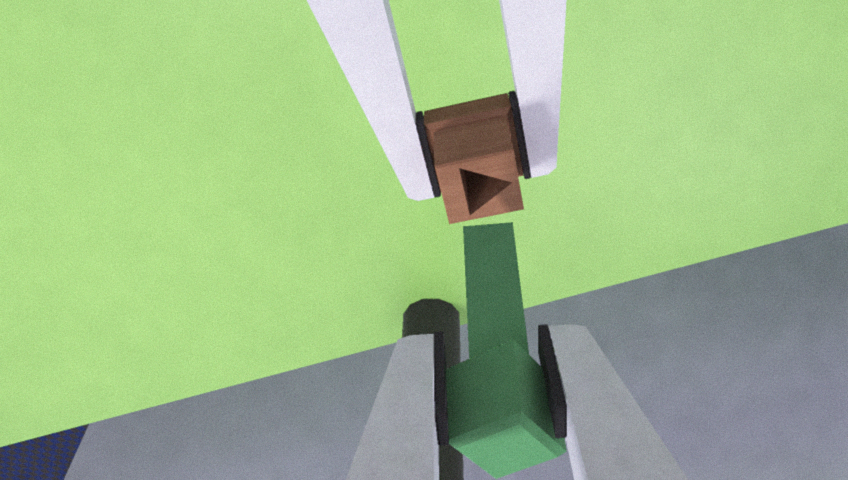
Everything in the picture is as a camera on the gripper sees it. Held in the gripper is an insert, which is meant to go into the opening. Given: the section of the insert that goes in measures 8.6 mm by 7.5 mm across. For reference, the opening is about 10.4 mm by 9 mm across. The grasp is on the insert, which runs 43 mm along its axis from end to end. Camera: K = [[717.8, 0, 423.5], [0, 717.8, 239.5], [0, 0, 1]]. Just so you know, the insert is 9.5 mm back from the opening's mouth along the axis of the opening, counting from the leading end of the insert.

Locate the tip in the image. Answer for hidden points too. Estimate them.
(488, 234)
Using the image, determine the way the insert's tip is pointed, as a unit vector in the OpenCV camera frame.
[0.01, -0.68, 0.73]
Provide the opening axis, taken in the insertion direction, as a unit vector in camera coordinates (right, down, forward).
[0.00, -0.54, 0.84]
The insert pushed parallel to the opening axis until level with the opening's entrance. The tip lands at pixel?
(484, 207)
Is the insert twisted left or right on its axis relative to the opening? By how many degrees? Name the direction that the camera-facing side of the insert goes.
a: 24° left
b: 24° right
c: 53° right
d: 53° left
a
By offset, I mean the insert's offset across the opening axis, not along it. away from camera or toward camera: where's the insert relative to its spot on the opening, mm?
away from camera, 4 mm
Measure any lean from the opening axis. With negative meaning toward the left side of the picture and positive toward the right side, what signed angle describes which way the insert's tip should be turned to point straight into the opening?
-2°
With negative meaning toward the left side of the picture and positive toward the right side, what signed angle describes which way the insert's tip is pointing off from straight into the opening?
+2°
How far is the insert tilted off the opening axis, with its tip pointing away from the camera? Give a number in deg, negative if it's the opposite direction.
-10
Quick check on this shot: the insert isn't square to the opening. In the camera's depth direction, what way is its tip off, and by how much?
Toward the camera, 10°
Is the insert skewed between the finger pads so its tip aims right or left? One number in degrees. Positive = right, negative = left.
1
